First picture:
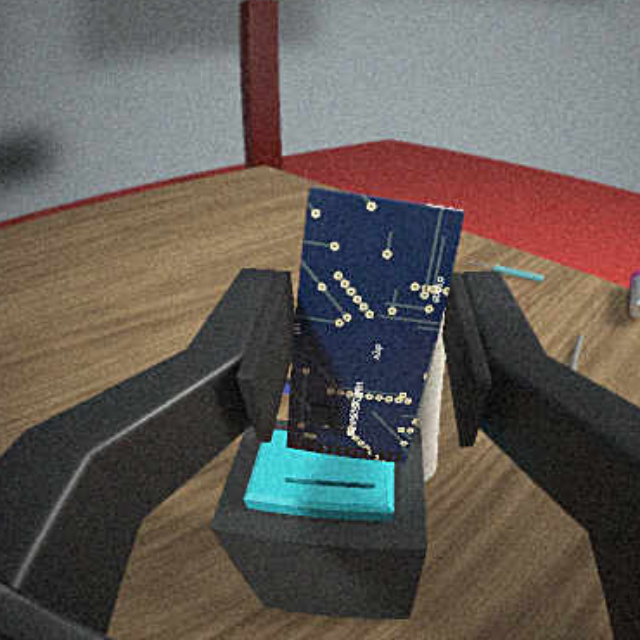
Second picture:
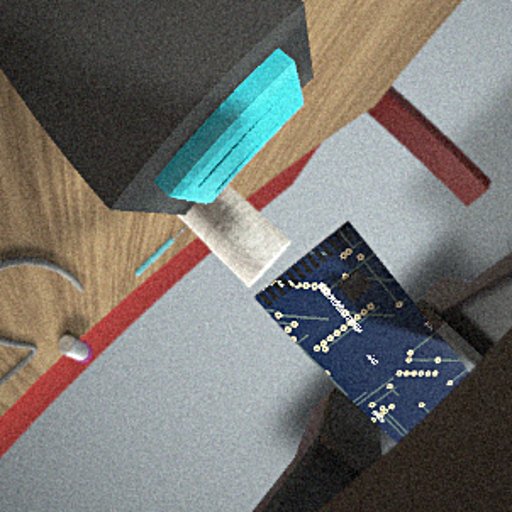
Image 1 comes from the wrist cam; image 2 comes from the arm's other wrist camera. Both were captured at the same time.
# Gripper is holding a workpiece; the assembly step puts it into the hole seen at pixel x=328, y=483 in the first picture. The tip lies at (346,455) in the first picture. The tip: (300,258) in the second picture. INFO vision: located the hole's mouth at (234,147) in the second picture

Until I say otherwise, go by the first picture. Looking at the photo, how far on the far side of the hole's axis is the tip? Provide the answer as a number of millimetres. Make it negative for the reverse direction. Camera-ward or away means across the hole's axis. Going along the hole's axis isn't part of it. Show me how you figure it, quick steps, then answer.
The first picture: tip at (346,455), hole at (328,483)
The second picture: tip at (300,258), hole at (234,147)
Let g be the gap along the axis, d the offset away from the first picture's camera, and s the offset to the right in the first picture
s ≈ 5.4 mm
In the first picture it looks 6.3 mm out along the axis: 0.55 g + 0.83 d - 0.03 s = 6.3
In the second picture it looks 27.6 mm out along the axis: 0.95 g + 0.3 d + 0.07 s = 27.6
Solving: g = 33.1 mm, d = -14.2 mm
Answer: -14.2
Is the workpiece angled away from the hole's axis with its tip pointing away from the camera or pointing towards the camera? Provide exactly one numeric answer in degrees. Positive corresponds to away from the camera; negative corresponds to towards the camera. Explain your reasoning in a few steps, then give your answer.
If it were straight, the workpiece would be seen about 37° from end-on
It's seen about 45° from end-on
Its tail end leans 45 - 37 = 8° away from the camera, so its tip points towards the camera
Answer: -8
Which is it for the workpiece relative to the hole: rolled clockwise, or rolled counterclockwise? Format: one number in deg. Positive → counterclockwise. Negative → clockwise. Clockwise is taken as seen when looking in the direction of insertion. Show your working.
Across its tip, its midline runs from (286,446) to (405,461)
Matched to the hole, that would run from (287,445) to (405,462)
So it's rolled about 1° counterclockwise
Answer: 1
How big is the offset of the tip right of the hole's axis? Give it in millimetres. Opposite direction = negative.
5.4
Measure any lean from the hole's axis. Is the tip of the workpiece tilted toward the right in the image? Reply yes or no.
no
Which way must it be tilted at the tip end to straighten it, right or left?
right
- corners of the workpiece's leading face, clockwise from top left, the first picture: (287,443), (404,459), (405,464), (286,448)
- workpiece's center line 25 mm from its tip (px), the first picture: (360,370)
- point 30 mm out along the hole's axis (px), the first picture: (320,422)
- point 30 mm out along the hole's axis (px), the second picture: (316,223)
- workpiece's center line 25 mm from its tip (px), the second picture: (367,336)
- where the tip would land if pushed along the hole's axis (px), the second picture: (198,162)
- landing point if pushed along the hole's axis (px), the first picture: (351,519)
